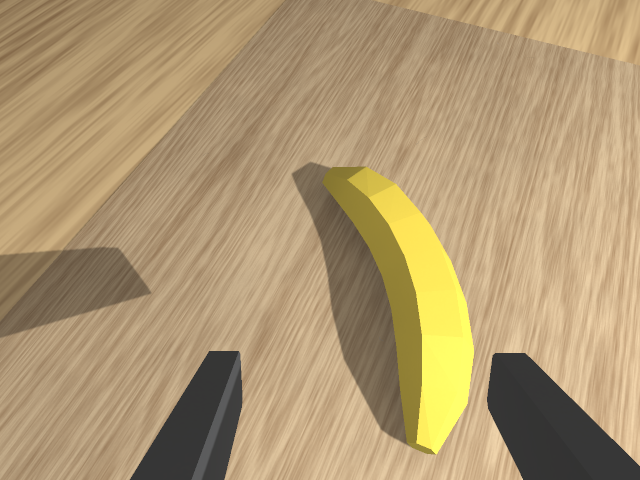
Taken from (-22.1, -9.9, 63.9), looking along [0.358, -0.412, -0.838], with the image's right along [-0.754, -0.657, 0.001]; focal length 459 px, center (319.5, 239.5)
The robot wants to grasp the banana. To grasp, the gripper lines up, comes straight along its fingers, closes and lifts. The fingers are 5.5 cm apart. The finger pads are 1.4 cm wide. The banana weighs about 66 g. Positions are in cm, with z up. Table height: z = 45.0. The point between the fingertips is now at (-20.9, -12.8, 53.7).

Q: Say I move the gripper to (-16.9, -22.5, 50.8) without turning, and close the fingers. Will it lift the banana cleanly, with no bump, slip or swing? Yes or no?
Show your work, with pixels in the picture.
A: Open fingertips: (361, 146) and (501, 147)
Their height above the table: 5.8 cm
Way in: clear.
Between the pads: nothing. They close 3.2 cm to the side of it.
Answer: No

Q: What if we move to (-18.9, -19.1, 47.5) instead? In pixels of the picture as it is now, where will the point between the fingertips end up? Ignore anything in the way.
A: (408, 273)

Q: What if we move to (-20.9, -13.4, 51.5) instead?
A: (371, 384)

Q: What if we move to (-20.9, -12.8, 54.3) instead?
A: (368, 367)

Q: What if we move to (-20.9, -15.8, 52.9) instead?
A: (432, 301)

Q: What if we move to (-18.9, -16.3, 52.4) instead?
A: (380, 257)

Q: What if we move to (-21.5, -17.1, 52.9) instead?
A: (478, 279)

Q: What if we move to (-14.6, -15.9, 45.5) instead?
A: (282, 287)
